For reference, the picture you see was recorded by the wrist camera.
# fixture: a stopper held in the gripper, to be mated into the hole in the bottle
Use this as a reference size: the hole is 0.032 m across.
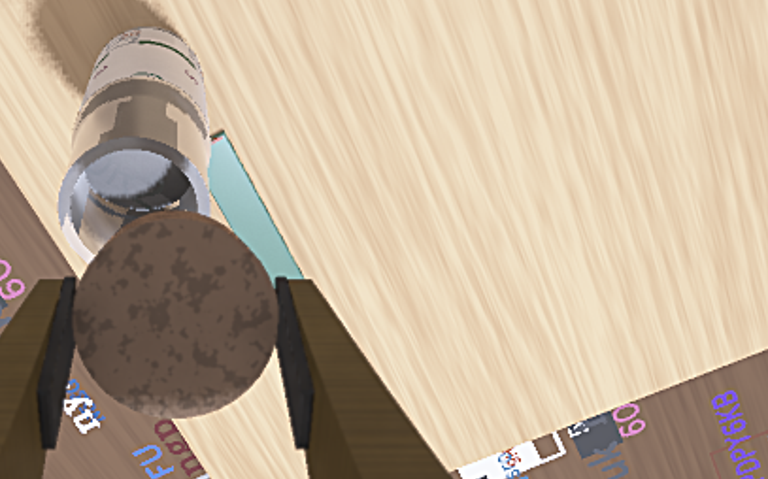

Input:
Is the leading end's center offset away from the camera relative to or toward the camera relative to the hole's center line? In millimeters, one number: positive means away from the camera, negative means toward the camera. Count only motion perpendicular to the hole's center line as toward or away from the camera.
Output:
-6
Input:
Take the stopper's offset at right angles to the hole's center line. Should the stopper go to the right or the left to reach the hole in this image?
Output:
The left
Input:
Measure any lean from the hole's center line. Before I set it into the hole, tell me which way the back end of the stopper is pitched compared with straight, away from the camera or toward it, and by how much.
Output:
Toward the camera by 15°
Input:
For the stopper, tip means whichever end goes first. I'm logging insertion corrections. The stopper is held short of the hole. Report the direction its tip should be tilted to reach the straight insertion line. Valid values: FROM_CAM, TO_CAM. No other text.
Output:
TO_CAM
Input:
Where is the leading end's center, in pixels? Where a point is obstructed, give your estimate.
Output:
(174, 276)
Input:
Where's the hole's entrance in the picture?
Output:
(134, 211)
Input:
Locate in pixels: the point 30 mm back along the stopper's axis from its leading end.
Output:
(175, 313)
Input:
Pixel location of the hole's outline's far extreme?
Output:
(131, 268)
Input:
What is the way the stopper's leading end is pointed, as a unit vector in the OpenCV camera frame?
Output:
[-0.01, -0.24, 0.97]
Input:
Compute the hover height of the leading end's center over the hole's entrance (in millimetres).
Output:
48 mm
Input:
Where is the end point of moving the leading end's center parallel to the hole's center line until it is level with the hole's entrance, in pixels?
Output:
(174, 189)
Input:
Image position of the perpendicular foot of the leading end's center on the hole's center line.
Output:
(124, 301)
